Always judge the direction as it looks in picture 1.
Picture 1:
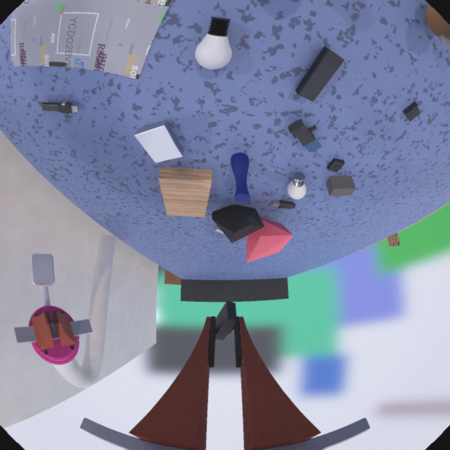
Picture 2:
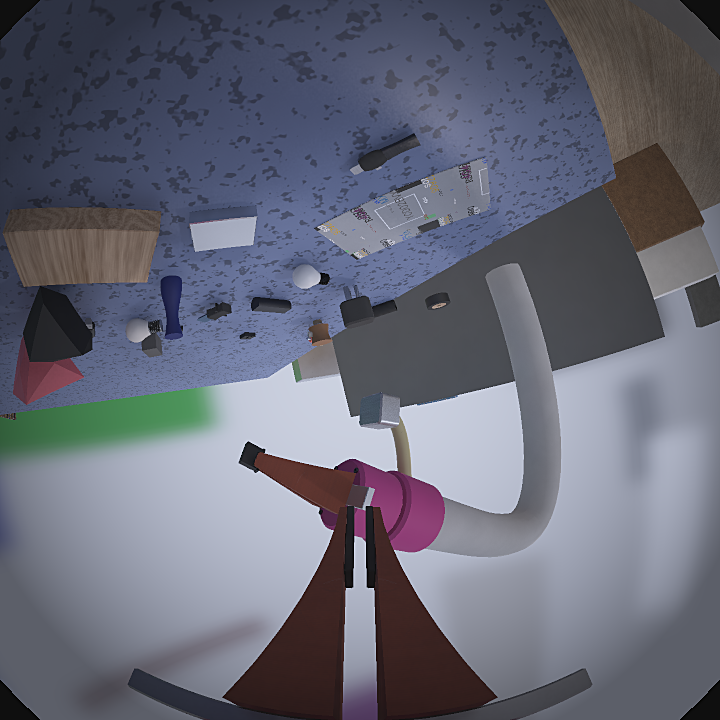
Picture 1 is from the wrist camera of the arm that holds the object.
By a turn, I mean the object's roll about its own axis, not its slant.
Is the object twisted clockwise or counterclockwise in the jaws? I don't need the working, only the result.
clockwise
